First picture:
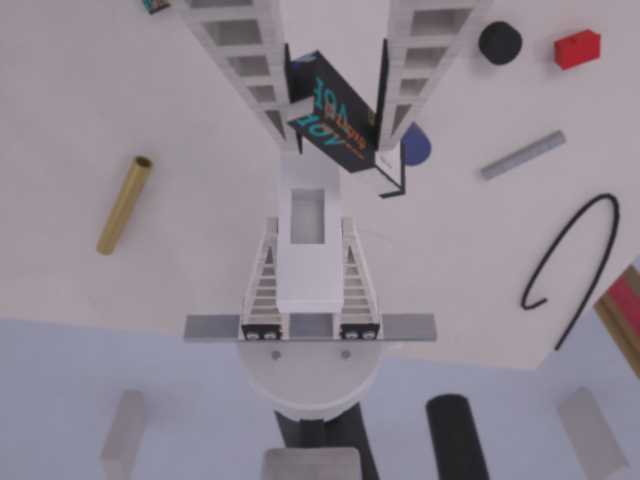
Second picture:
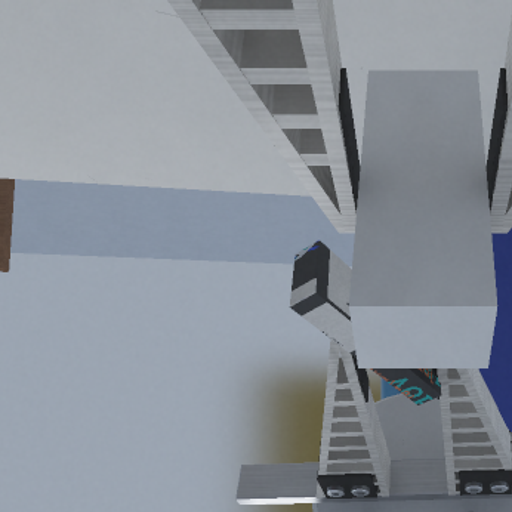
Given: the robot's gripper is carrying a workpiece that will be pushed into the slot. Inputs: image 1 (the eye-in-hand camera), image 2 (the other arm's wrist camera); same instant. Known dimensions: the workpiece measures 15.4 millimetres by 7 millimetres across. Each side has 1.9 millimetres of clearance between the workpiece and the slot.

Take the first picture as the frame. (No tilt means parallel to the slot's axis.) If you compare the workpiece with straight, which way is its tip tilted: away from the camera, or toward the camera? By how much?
Away from the camera, 9 degrees
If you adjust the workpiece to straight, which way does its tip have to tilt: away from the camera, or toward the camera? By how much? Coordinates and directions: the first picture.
Toward the camera, 9 degrees
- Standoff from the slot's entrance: 0.0159 m
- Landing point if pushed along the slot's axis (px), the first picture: (385, 196)
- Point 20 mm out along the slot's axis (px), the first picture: (306, 186)
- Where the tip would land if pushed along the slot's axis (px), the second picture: (291, 215)
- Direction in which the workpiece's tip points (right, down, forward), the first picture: [0.55, 0.27, 0.79]
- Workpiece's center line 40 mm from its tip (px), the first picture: (317, 100)
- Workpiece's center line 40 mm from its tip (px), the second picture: (415, 364)
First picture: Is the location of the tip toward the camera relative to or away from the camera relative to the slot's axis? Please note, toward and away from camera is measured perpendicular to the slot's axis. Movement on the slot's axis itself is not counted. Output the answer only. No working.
Away
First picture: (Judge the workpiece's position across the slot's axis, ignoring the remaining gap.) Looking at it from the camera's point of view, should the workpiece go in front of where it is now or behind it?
front
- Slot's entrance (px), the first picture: (307, 215)
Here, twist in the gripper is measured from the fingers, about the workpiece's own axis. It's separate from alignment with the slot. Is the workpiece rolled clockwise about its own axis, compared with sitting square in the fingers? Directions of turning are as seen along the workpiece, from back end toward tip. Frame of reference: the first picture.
Yes
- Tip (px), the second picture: (304, 272)
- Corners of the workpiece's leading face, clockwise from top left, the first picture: (383, 151), (405, 145), (405, 194), (383, 199)
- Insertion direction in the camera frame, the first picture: [-0.02, 0.35, 0.94]
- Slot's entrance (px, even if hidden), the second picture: (426, 240)
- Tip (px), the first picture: (394, 172)
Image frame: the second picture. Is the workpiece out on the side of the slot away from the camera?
Yes
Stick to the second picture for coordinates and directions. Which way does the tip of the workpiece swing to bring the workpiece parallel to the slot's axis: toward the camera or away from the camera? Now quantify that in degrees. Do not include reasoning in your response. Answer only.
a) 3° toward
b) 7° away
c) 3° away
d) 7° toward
d
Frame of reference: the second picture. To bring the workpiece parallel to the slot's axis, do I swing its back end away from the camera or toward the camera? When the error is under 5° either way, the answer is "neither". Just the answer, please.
Away
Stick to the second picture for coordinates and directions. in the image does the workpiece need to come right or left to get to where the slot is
right
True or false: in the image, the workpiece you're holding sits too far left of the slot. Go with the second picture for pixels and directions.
True
